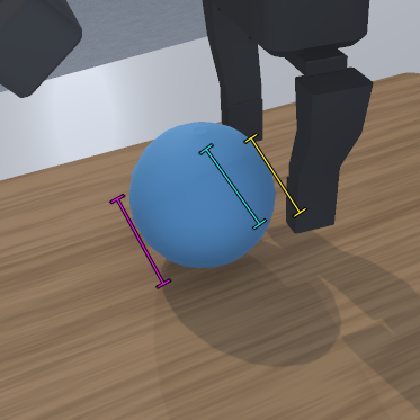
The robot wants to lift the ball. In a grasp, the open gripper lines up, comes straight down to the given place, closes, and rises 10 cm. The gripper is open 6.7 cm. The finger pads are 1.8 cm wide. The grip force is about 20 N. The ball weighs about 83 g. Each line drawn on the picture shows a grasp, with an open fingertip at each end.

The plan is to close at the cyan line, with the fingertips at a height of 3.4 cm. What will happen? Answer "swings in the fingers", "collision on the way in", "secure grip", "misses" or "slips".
secure grip
